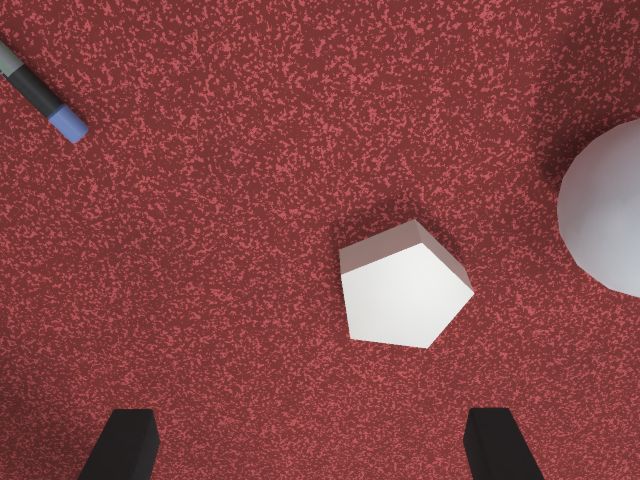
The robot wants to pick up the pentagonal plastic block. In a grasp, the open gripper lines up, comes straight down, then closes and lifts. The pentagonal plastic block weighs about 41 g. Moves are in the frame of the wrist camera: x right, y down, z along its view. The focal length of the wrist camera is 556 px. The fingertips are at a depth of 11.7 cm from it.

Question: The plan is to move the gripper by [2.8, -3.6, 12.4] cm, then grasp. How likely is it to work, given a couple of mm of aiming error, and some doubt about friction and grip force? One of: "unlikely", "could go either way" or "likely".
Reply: unlikely
